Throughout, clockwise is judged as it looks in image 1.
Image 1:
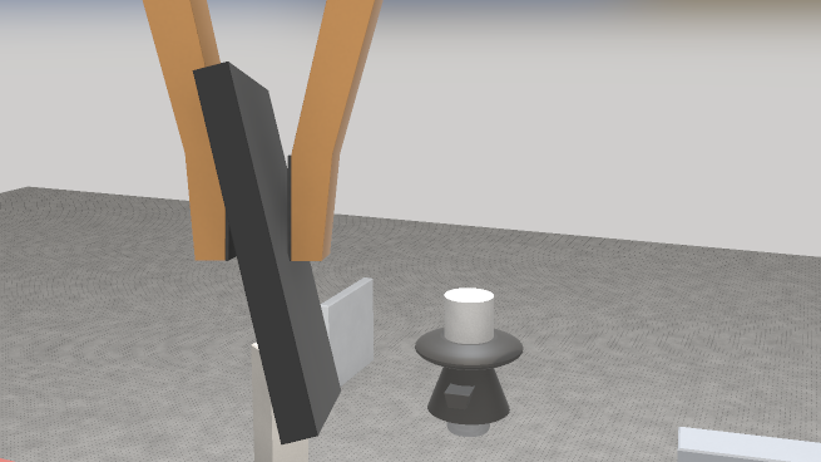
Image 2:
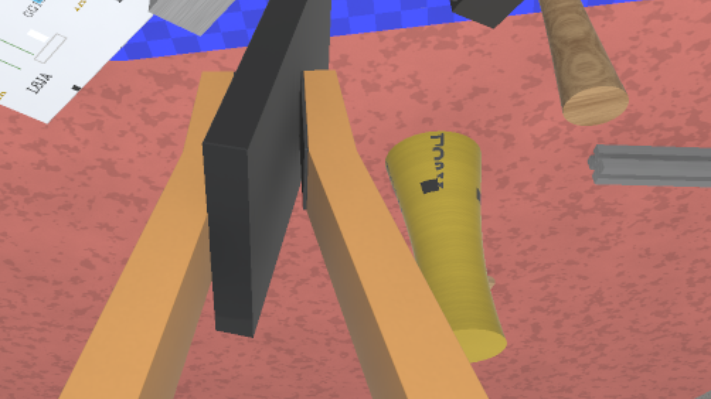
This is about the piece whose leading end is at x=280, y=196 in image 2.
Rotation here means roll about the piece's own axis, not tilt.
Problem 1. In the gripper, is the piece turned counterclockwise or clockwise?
Counterclockwise

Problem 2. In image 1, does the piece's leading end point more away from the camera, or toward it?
Toward

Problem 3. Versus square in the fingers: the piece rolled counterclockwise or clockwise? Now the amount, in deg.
14° counterclockwise
